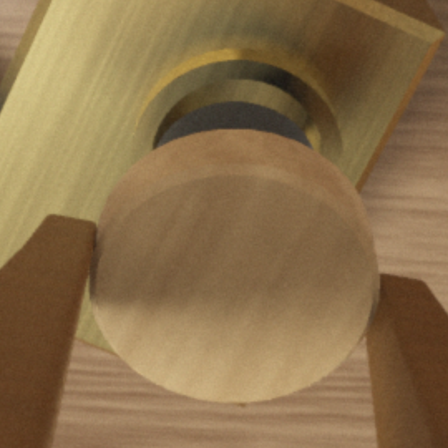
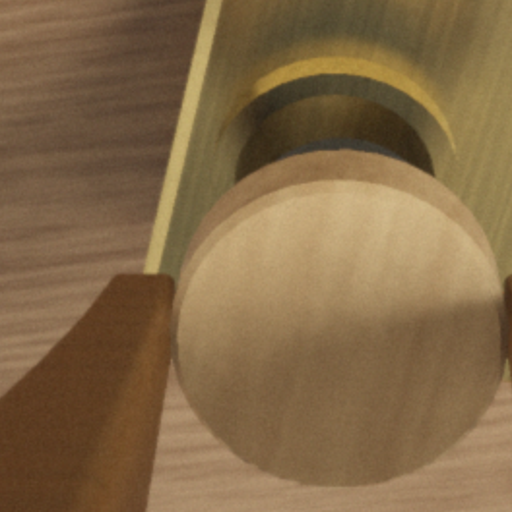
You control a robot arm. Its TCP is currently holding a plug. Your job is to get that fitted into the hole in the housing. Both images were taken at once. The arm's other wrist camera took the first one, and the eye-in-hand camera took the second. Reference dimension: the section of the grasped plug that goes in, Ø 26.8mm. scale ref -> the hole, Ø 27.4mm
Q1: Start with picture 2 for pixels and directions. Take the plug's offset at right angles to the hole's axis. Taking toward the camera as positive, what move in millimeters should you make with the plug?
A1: 1.5 mm
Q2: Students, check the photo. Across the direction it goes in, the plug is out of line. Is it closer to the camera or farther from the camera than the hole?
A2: Farther
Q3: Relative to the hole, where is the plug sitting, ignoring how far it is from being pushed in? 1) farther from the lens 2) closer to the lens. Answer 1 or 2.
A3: 1
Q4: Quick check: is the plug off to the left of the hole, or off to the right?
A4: It's off to the right.
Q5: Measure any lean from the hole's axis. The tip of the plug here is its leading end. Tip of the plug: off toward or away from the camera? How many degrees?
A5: Away, 7°
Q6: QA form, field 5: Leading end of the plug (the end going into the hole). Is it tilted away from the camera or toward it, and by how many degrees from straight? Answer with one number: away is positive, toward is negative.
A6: 7°
